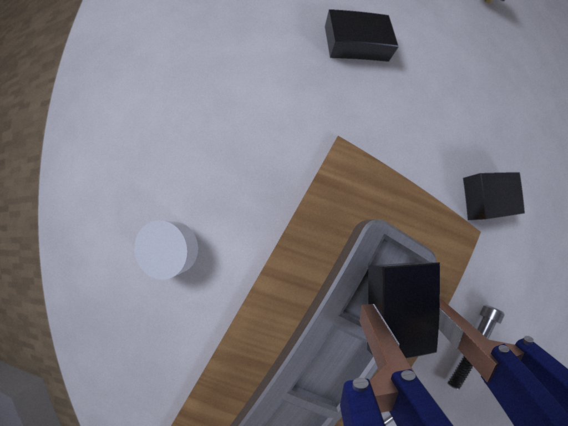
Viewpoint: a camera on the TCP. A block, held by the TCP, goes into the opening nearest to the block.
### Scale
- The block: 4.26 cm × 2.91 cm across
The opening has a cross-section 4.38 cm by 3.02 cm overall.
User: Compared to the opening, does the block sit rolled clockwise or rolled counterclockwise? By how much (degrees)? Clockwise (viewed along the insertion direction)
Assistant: 30° counterclockwise
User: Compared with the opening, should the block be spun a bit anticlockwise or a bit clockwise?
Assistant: clockwise
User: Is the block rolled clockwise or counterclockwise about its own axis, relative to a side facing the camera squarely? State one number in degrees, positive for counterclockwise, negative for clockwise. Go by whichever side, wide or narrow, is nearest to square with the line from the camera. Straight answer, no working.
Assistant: 25
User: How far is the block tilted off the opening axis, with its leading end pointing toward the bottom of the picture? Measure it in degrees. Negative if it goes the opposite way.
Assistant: 6
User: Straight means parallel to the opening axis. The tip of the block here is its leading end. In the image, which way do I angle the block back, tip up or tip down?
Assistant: Tip up
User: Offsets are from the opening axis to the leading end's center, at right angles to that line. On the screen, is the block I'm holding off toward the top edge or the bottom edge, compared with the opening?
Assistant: bottom
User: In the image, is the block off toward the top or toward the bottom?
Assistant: Bottom
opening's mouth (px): (388, 289)
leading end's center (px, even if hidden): (394, 305)
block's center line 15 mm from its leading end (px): (407, 311)
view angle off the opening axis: 26°
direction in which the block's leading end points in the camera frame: [-0.02, 0.15, 0.99]
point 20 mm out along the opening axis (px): (404, 298)
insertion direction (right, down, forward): [-0.03, 0.05, 1.00]
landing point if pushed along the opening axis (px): (389, 302)
